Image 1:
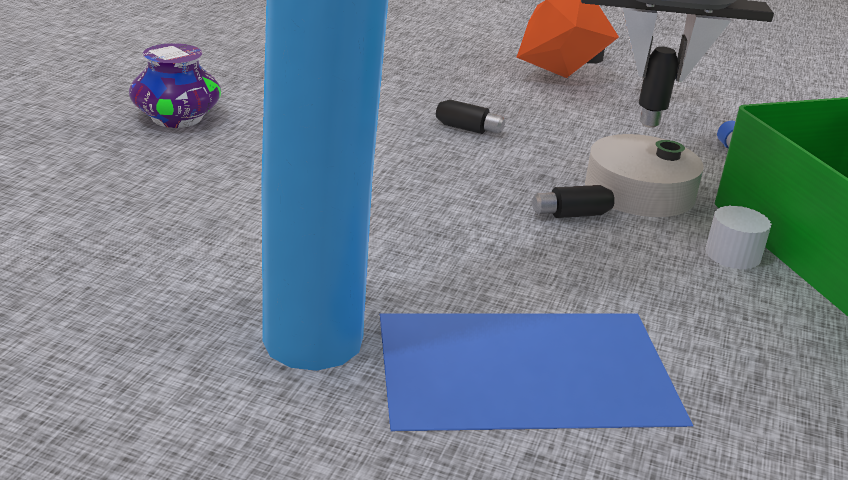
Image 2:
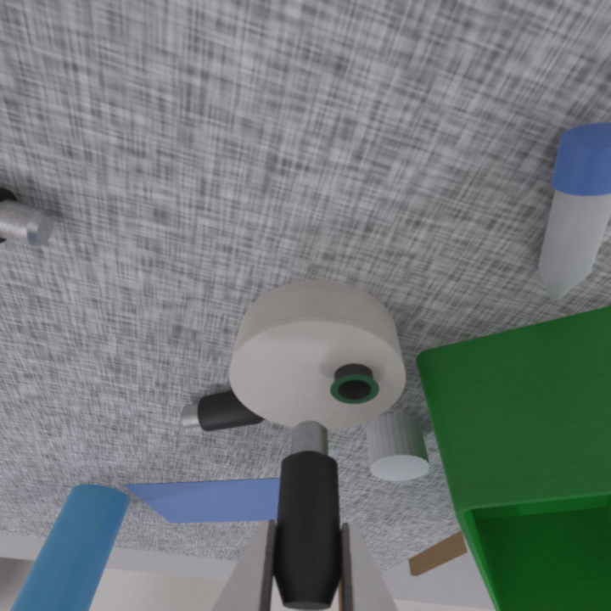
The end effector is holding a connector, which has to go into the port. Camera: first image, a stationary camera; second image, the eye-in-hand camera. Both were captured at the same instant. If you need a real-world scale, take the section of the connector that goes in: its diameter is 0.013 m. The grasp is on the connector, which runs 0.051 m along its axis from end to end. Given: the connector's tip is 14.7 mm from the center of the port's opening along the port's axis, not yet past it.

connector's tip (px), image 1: [649, 124]
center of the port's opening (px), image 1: [670, 146]
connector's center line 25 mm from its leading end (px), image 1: [657, 88]
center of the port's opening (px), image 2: [354, 389]
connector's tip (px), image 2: [310, 427]
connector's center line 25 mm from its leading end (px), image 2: [308, 500]
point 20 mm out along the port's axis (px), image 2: [358, 437]
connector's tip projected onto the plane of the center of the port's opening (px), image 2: [311, 393]
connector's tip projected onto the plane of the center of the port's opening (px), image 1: [644, 145]
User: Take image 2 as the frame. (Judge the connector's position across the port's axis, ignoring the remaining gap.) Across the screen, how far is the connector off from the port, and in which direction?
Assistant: 17 mm to the left
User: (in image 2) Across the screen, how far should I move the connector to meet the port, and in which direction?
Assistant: 17 mm to the right
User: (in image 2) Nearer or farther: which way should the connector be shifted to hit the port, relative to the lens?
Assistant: Nearer
